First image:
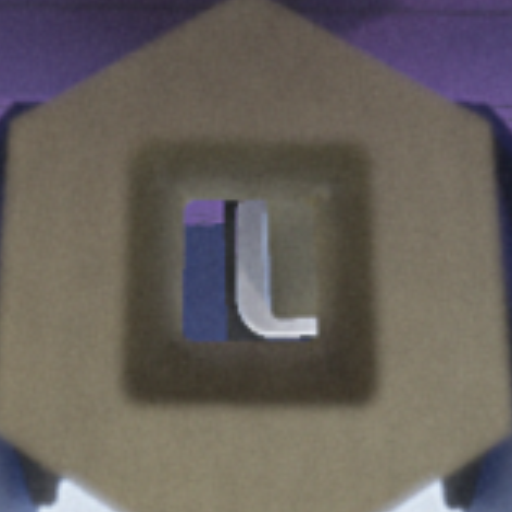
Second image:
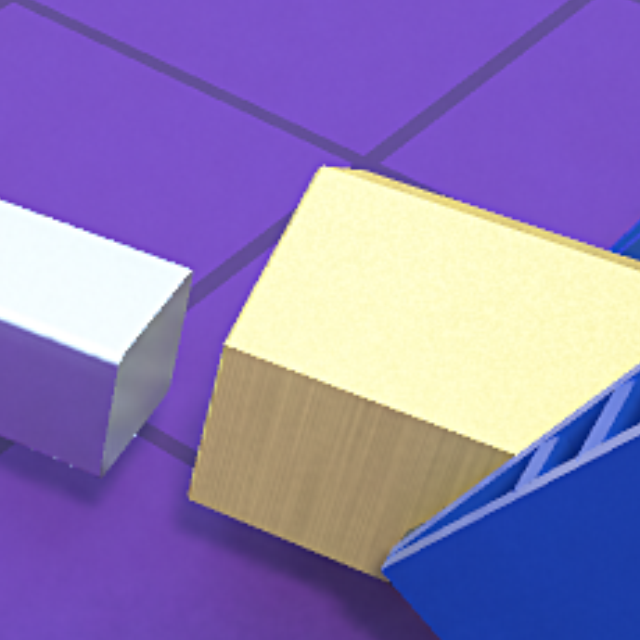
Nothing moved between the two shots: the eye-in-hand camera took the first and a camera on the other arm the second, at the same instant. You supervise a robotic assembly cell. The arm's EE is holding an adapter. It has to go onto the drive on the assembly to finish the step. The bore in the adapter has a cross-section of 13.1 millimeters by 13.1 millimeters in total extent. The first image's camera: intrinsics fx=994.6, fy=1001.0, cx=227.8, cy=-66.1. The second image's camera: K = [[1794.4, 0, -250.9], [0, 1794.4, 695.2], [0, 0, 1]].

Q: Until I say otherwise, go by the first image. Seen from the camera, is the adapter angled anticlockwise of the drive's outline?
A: No

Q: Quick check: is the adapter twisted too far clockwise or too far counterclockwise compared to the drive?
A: clockwise

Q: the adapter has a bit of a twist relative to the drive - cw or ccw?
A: cw

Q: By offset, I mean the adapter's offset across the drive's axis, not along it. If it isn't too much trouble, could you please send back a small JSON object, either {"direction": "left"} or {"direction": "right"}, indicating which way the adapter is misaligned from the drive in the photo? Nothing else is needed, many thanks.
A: {"direction": "left"}

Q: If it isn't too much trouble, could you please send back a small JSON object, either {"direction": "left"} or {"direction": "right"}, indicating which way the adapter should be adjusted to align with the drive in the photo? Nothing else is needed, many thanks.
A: {"direction": "right"}

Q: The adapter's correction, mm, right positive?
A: 8.3 mm

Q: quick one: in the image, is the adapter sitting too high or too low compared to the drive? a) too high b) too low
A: b

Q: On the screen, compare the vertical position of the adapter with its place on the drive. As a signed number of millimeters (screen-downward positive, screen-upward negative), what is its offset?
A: +1.6 mm
